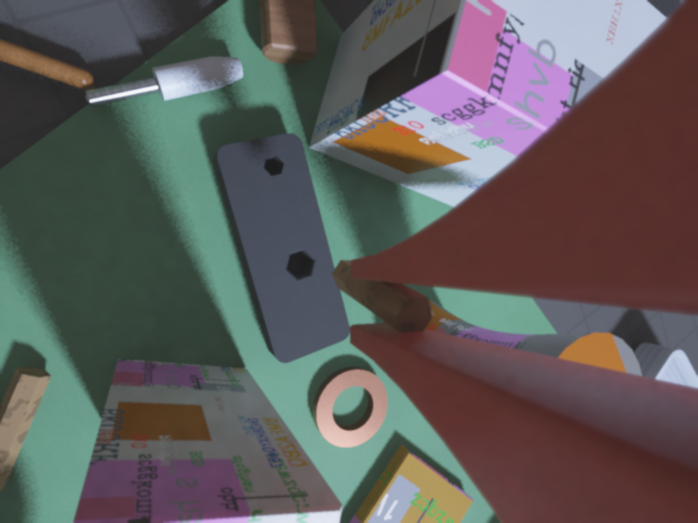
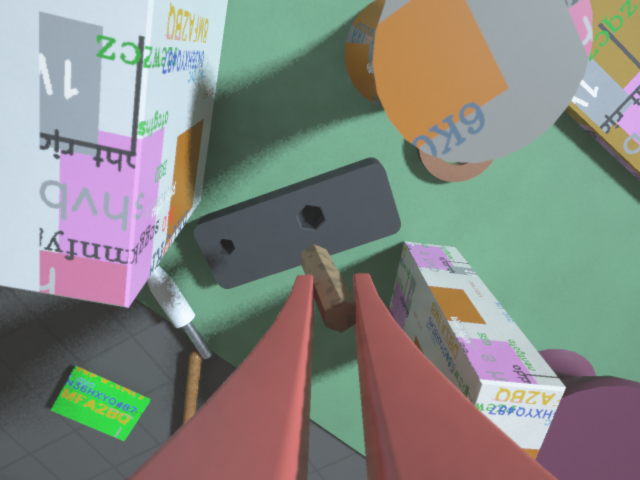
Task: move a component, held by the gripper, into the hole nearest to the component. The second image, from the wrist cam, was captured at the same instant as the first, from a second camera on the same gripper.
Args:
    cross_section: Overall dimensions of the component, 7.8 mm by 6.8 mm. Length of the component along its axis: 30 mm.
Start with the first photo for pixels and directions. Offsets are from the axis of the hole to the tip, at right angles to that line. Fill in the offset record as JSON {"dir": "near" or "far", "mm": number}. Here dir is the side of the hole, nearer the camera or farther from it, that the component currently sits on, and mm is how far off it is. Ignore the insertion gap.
{"dir": "far", "mm": 0.7}
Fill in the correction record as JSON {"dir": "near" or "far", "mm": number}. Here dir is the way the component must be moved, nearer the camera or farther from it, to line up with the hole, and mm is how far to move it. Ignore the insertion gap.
{"dir": "near", "mm": 0.7}
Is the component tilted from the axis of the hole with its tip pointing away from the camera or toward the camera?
toward
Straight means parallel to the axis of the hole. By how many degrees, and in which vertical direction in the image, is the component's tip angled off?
9° up
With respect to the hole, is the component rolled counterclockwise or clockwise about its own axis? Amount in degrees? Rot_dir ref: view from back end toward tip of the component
clockwise, 17 degrees
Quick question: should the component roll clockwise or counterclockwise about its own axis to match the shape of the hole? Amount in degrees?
counterclockwise, 17 degrees
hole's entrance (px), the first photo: [300, 264]
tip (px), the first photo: [346, 274]
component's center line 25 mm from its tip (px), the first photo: [401, 307]
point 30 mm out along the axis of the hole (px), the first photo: [339, 272]
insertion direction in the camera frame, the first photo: [-0.41, -0.06, 0.91]
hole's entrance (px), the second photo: [310, 217]
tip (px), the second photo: [313, 257]
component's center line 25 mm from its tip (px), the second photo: [336, 304]
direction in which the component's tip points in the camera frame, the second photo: [-0.20, -0.36, 0.91]
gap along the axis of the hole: 32.8 mm
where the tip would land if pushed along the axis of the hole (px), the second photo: [311, 216]
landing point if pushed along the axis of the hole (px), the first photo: [302, 265]
